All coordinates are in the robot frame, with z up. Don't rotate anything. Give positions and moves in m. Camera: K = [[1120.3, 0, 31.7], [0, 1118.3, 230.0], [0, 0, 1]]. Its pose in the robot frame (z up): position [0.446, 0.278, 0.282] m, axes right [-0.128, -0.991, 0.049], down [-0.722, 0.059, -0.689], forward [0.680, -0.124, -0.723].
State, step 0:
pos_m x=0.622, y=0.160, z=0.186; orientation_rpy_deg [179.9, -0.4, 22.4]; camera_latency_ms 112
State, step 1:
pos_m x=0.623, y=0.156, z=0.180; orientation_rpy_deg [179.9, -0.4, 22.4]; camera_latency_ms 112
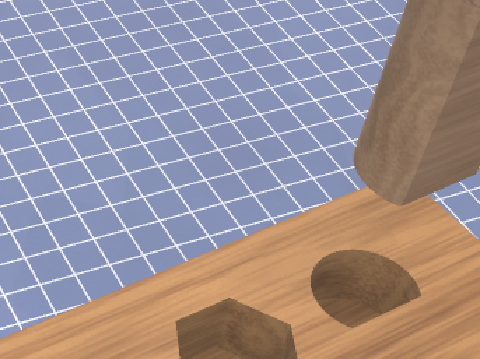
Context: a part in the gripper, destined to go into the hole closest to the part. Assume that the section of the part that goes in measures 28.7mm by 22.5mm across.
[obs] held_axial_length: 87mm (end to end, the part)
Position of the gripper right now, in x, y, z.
x=0.623, y=0.156, z=0.180
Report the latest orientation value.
[179.9, -0.4, 22.4]
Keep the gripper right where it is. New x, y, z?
x=0.623, y=0.156, z=0.180
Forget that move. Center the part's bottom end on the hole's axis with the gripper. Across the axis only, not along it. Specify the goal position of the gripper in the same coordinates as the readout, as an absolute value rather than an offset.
x=0.623, y=0.156, z=0.180
